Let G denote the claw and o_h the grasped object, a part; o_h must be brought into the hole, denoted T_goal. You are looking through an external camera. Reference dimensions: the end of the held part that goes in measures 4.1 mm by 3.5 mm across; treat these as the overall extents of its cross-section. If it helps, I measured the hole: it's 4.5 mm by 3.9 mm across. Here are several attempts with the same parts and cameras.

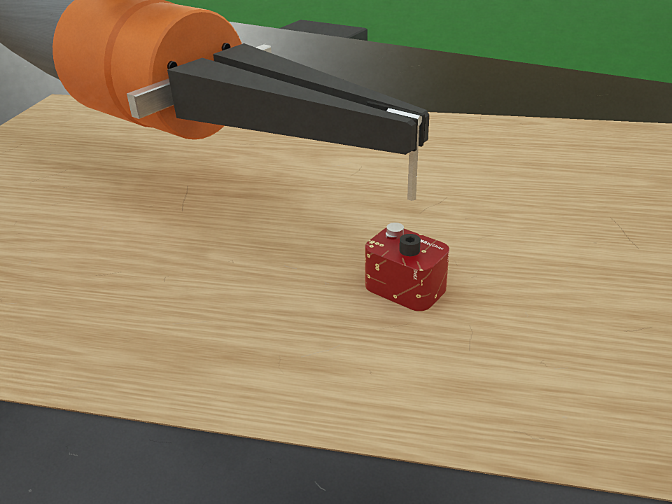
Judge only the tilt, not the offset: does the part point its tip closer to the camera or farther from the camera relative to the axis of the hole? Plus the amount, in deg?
0°

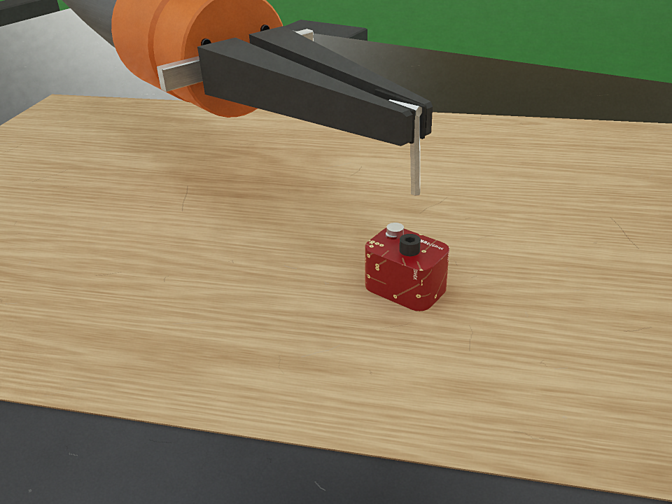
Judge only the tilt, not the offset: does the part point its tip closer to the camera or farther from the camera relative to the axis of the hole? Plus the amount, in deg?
1° closer
